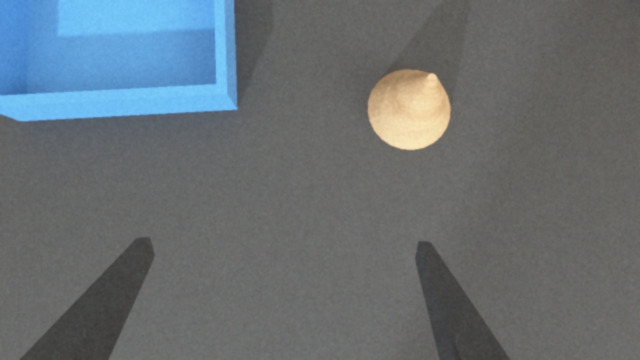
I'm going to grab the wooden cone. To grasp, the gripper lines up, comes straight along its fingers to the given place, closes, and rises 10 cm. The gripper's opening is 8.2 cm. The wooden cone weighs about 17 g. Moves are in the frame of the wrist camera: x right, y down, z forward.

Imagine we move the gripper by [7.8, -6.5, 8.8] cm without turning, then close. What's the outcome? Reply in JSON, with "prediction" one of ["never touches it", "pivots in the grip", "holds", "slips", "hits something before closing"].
{"prediction": "holds"}

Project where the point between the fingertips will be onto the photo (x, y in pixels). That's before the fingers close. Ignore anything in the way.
[447, 96]

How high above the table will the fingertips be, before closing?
1.3 cm
